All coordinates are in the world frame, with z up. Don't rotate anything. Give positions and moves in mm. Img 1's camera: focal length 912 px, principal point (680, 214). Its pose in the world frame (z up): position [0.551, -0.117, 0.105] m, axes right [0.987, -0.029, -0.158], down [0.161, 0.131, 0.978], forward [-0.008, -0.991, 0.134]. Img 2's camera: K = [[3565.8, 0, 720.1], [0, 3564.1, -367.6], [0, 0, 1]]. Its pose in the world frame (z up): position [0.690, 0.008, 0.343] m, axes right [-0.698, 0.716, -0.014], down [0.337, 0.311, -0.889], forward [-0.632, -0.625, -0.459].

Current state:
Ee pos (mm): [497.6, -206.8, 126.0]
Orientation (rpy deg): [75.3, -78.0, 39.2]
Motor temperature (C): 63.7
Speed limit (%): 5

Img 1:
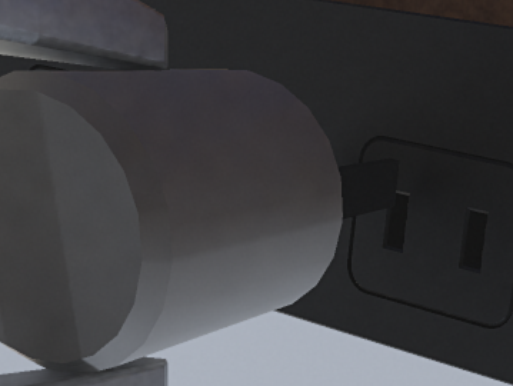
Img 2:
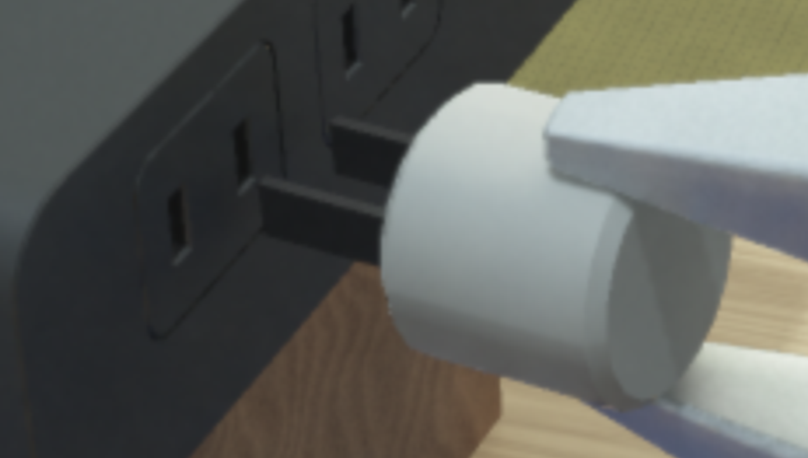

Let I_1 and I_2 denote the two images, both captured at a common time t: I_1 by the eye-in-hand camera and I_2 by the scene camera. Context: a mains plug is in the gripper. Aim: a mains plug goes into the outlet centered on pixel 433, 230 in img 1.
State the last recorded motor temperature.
63.7 C

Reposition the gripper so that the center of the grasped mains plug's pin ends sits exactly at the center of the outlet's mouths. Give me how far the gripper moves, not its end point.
[12.4, 2.0, 5.7]

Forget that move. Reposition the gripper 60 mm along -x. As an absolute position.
[437.6, -206.8, 126.0]
